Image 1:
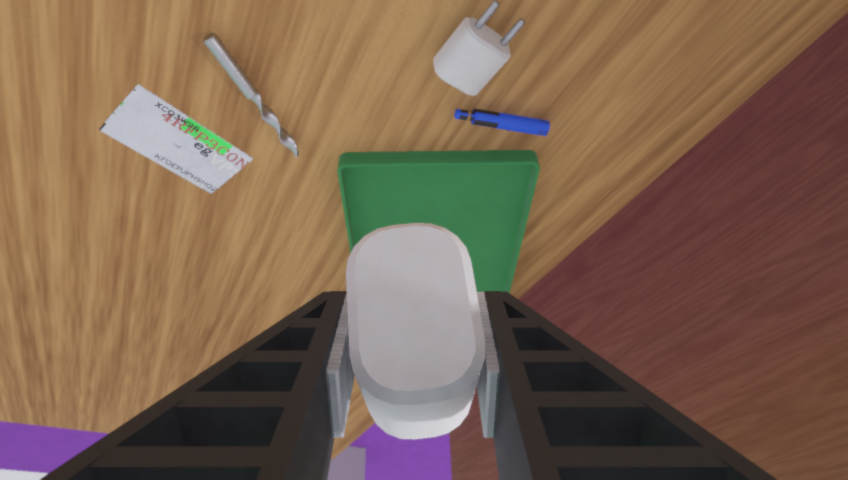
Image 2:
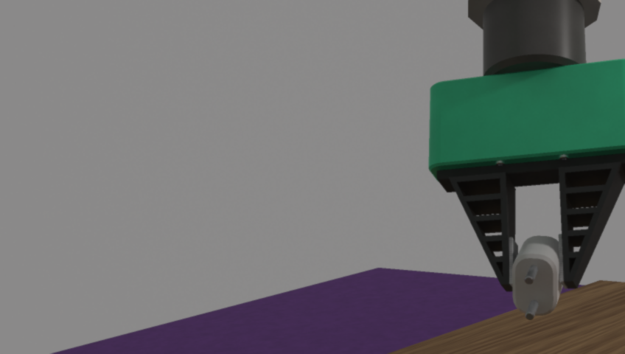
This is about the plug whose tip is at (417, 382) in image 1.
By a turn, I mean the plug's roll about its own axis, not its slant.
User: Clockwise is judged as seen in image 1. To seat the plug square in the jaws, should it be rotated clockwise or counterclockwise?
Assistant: Clockwise

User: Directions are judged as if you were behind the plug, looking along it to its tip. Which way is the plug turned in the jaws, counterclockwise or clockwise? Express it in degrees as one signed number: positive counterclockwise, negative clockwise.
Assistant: 6

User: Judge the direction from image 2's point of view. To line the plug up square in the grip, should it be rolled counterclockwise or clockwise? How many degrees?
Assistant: Counterclockwise, 6°

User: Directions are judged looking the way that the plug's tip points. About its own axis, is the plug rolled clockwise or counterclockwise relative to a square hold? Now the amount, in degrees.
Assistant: Counterclockwise, 6°
